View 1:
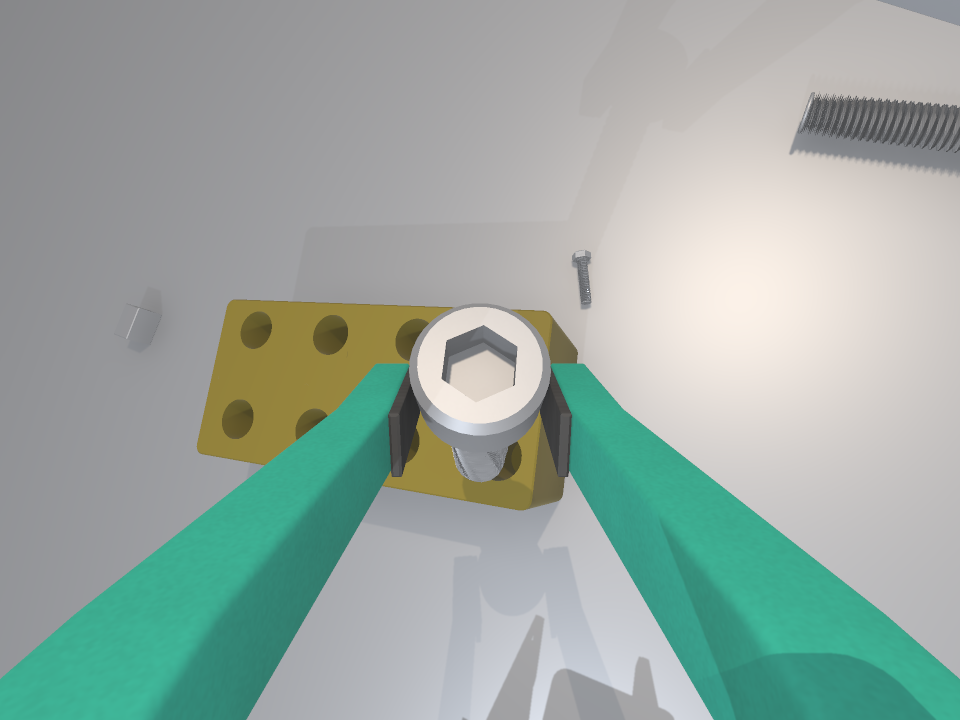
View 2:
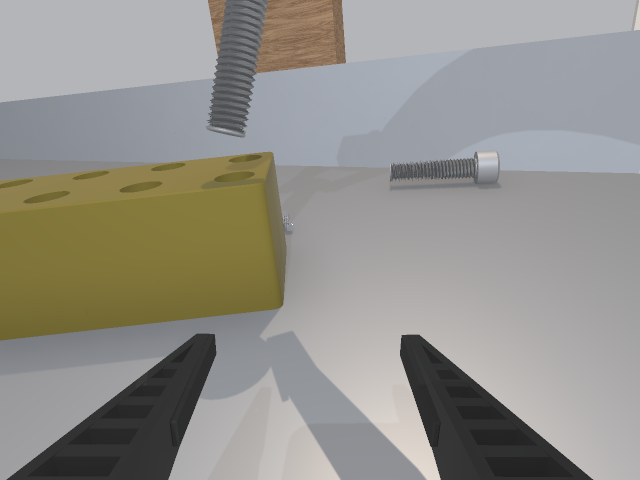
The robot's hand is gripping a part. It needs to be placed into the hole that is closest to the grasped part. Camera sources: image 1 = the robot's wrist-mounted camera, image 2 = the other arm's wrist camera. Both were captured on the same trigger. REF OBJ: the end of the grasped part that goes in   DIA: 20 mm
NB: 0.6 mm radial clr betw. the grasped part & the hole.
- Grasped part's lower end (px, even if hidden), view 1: (479, 457)
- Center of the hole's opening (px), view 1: (498, 455)
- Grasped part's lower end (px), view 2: (225, 133)
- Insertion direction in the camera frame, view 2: [0.10, 0.92, 0.38]
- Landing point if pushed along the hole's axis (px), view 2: (233, 177)
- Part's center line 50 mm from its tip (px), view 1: (479, 424)
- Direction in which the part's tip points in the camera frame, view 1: [0.00, 0.38, 0.93]
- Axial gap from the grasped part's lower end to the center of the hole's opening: 22.2 mm
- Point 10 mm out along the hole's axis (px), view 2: (231, 157)
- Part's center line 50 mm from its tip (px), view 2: (242, 28)
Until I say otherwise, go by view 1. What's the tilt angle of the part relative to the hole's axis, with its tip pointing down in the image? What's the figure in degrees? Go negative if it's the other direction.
11.6
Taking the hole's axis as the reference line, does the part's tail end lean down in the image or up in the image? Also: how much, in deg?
Up, 11.6 degrees
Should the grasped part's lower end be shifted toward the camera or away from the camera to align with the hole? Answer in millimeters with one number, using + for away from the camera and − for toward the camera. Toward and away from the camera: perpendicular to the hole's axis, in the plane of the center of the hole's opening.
-0.3
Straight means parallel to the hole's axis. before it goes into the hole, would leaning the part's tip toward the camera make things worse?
no
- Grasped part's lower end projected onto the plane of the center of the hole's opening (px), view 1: (497, 458)
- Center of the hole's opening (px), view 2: (234, 176)
